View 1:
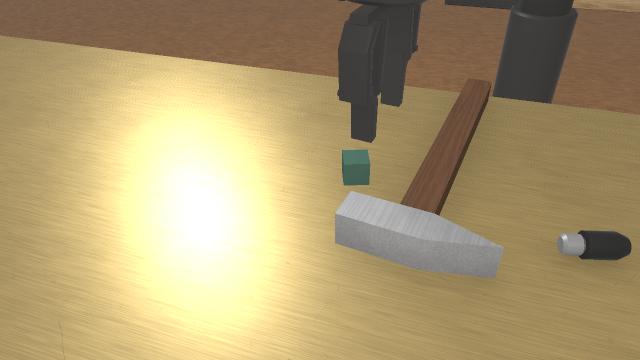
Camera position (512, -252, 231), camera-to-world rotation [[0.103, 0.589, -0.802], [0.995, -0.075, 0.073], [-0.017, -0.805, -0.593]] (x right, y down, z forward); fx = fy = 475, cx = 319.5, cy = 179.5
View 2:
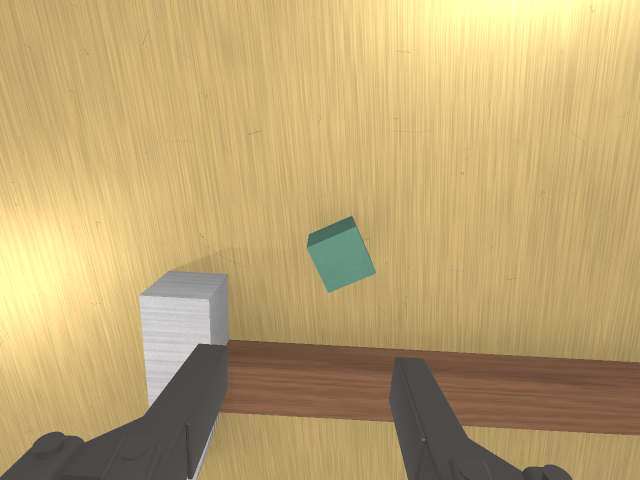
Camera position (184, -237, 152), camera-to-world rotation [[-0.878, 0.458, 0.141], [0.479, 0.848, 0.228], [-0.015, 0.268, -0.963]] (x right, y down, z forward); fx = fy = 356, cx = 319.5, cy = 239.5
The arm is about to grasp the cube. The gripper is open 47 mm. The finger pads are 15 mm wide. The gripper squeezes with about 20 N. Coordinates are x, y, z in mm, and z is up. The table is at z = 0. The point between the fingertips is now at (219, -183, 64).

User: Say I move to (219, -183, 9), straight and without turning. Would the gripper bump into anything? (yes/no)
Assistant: no

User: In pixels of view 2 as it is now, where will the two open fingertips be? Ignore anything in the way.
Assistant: (261, 290) and (369, 297)

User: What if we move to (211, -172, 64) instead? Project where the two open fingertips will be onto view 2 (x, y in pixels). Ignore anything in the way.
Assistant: (269, 386) and (431, 397)

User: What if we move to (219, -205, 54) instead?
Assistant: (196, 291) and (353, 301)

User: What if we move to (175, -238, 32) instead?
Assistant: (275, 118) and (421, 128)

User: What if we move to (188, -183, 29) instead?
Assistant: (324, 274) and (451, 283)

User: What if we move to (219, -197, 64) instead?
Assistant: (200, 328) and (369, 340)

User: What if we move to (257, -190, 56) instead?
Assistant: (122, 381) and (269, 391)
